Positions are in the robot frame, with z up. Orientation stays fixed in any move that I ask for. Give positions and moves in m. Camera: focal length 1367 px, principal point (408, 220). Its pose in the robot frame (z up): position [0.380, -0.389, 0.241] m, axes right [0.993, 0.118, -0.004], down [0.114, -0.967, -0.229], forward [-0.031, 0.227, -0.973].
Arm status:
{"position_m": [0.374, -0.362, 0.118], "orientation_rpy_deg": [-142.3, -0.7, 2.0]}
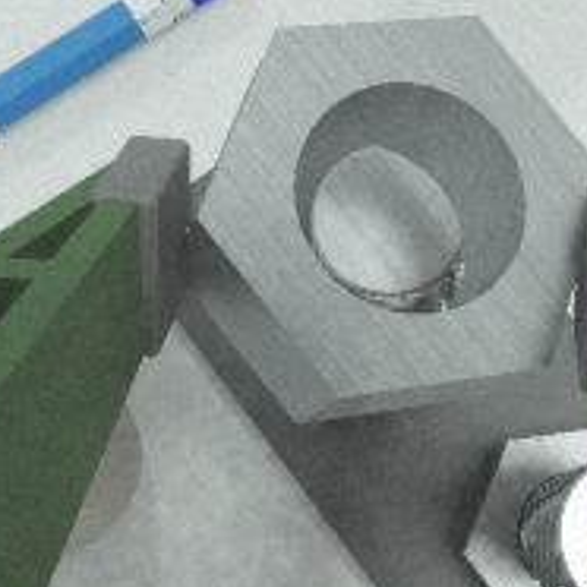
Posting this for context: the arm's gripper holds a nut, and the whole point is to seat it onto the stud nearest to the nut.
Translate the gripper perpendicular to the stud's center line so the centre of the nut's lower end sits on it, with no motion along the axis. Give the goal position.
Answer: [0.375, -0.351, 0.118]
